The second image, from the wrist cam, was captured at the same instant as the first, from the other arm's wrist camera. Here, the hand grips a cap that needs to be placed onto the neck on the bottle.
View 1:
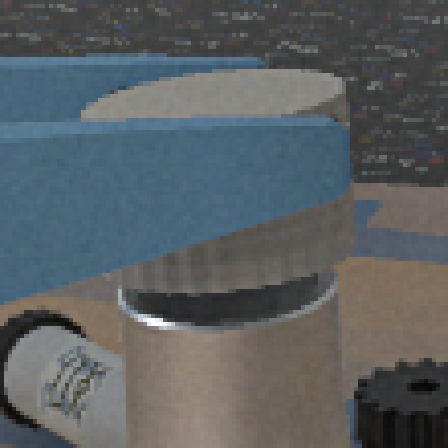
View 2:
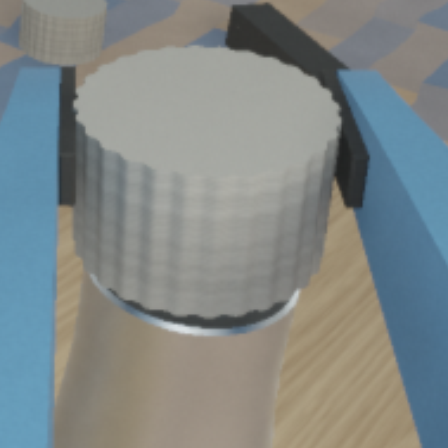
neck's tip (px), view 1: (227,283)
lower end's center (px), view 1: (228,255)
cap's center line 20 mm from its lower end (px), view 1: (215,118)
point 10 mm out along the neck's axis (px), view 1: (222,218)
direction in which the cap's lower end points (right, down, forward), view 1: [0.11, 0.87, 0.48]
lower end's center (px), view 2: (197,237)
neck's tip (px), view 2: (193,261)
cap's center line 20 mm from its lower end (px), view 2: (205,122)
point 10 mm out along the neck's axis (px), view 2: (203,207)
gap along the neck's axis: 4.2 mm
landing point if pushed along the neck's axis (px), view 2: (192,260)
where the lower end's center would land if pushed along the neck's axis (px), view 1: (230,282)

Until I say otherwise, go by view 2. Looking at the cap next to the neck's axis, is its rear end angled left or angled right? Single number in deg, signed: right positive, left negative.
-5

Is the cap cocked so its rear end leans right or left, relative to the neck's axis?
left

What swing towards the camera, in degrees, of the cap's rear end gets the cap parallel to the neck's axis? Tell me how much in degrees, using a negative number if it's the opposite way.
-2
